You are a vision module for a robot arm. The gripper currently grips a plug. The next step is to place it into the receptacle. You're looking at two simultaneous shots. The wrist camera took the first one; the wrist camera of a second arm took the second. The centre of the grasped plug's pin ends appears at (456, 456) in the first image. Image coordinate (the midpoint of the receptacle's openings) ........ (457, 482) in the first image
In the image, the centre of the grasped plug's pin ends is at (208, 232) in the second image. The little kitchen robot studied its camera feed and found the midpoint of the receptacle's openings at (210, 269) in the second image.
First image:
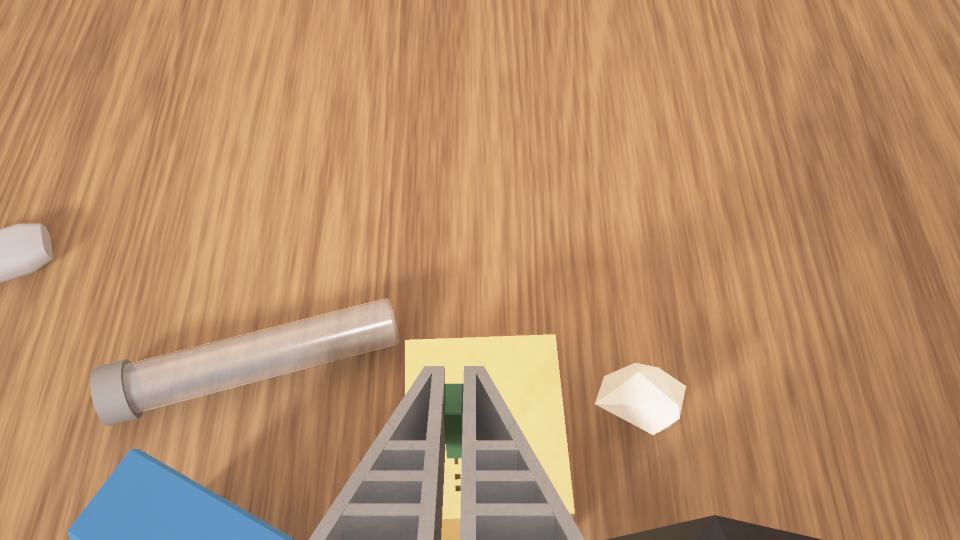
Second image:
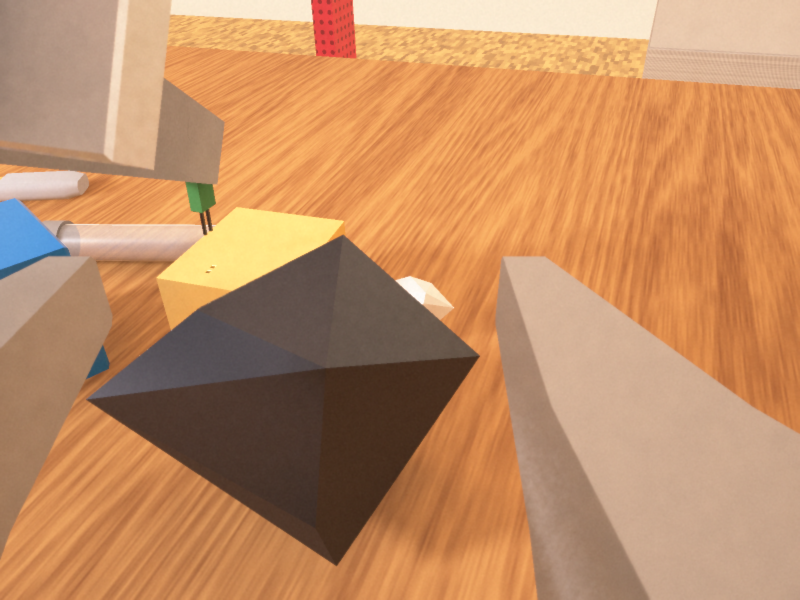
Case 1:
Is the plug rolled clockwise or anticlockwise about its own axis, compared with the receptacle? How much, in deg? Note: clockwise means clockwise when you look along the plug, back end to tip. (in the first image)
2° clockwise
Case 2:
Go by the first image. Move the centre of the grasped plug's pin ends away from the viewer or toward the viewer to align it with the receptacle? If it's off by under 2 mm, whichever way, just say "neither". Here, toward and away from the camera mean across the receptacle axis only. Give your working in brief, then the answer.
The first image: tip at (456, 456), receptacle at (457, 482)
The second image: tip at (208, 232), receptacle at (210, 269)
Let g be the gap along the axis, d the offset away from the first image's camera, and s the offset to the right in the first image
s ≈ 0.0 mm
In the first image it looks 5.1 mm out along the axis: 0.27 g + 0.96 d = 5.1
In the second image it looks 9.5 mm out along the axis: 0.87 g + 0.41 d - 0.29 s = 9.5
Solving: g = 9.7 mm, d = 2.6 mm
=> toward
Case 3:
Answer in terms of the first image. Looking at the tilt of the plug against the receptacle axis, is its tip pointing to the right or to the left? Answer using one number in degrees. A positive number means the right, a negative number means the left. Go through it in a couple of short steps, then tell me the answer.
Tip at (456, 456)
20 mm back along its center line: (454, 419)
If it were straight, that would be at (454, 424)
The difference has a component of 0.3 px to the right
At about 5.29 px/mm, that's 0.3 / 5.29 = 0.1 mm
Its back end leans asin(0.1 / 20) = 0° that way
=> 0
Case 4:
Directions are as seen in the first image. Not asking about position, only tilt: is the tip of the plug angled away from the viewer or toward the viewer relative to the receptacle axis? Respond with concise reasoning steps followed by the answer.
If it were straight, the plug would be seen about 18° from end-on
It's seen about 20° from end-on
Its back end leans 20 - 18 = 2° away from the viewer, so its tip points toward the viewer
=> toward
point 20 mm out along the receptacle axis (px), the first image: (456, 453)
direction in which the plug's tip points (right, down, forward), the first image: [0.00, 0.56, 0.83]
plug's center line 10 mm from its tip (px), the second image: (201, 197)
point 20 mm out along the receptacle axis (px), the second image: (195, 202)
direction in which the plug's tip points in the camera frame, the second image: [0.01, 0.85, 0.53]
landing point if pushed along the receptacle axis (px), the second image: (215, 264)
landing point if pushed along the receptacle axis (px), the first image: (457, 470)
